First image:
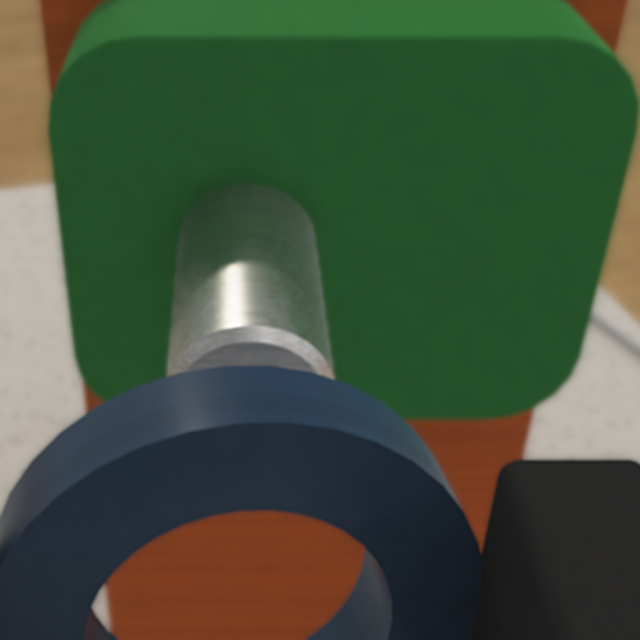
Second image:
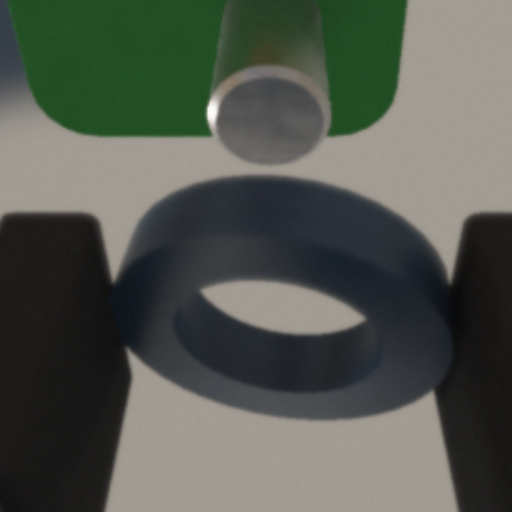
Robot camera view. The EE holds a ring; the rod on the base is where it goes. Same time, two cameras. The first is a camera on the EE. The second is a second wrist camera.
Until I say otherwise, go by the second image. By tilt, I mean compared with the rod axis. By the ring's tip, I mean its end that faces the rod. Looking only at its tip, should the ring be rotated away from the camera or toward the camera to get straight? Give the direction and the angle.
Away from the camera, 7°
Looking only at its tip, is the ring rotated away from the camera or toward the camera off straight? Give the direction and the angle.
Toward the camera, 7°
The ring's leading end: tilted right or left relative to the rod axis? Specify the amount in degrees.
Right, 8°
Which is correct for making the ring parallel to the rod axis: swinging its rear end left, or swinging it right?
Right
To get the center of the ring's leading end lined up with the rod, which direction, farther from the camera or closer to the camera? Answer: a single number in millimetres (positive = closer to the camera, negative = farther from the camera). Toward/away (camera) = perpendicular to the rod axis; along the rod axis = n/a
4.2
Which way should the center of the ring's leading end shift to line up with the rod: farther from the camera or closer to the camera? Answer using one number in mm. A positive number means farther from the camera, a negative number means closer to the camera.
-4.2
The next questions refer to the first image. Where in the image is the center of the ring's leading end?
(227, 563)
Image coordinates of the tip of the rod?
(250, 402)
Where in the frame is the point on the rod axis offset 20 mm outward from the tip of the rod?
(254, 564)
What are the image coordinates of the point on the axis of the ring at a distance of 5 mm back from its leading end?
(236, 612)
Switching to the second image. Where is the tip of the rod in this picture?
(269, 123)
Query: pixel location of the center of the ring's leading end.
(286, 282)
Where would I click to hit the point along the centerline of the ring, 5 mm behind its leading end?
(279, 323)
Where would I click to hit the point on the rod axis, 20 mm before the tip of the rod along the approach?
(266, 230)
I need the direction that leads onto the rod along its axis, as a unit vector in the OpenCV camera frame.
[0.00, -0.57, 0.82]
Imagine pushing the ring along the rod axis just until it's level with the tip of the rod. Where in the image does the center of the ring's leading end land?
(285, 148)
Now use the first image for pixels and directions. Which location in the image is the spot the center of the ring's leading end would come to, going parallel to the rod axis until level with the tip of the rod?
(228, 367)
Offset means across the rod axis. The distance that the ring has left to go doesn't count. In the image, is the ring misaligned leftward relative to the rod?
Yes
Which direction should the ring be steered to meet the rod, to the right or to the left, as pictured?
It should be steered to the right.
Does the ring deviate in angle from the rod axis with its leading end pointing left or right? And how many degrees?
Left, 8°
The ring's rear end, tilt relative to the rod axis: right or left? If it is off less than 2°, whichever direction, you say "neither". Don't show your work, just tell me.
Right
